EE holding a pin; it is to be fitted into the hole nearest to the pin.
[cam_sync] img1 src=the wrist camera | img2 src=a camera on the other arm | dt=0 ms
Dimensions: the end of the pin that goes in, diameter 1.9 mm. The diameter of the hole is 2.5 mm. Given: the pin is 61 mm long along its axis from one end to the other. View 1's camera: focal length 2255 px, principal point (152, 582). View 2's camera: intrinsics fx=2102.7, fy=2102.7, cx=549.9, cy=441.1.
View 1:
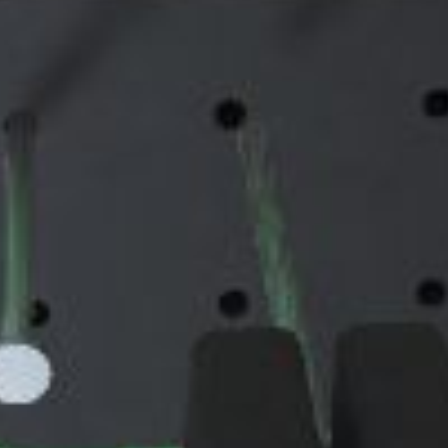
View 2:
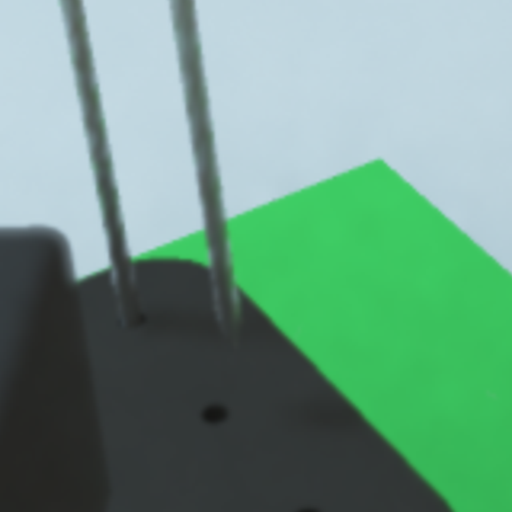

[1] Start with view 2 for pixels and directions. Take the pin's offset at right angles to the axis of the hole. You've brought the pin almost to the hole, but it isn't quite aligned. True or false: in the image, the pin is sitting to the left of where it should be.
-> False
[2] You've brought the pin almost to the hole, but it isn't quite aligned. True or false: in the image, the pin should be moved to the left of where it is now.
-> True
